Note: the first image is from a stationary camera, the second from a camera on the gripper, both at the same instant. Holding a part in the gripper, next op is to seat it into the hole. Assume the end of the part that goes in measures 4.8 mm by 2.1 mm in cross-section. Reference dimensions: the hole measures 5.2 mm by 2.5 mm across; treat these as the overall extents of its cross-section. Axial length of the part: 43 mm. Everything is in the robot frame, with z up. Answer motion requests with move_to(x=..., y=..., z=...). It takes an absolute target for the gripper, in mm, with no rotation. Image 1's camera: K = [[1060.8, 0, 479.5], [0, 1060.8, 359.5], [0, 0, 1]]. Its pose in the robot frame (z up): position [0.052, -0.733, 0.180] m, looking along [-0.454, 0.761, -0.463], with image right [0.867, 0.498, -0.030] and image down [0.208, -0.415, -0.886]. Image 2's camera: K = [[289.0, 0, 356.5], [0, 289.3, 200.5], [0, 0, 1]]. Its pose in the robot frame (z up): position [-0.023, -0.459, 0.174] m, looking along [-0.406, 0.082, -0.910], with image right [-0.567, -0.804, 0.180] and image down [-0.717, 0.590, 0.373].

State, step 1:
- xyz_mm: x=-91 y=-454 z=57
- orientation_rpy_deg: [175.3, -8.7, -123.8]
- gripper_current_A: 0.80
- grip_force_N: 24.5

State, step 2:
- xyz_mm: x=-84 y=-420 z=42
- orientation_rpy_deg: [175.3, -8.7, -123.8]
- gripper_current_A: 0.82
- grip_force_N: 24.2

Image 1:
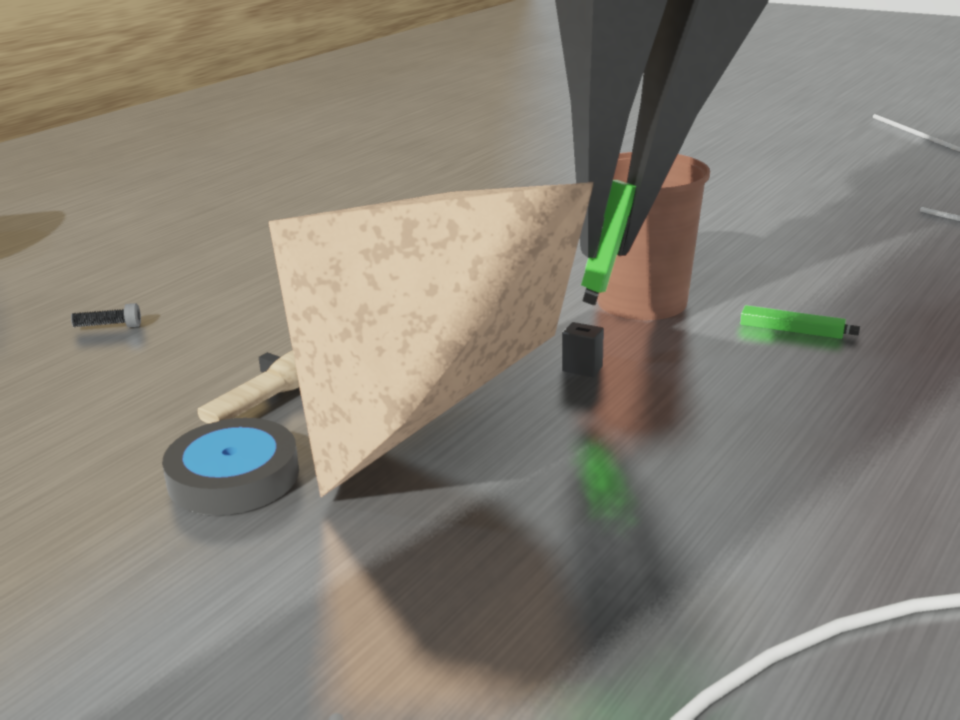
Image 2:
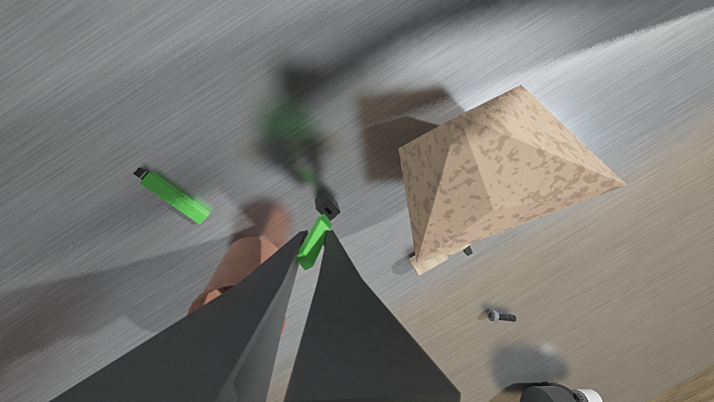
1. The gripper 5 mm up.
move_to(x=-84, y=-420, z=47)
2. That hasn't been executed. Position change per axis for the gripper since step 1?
x=7 y=34 z=-15
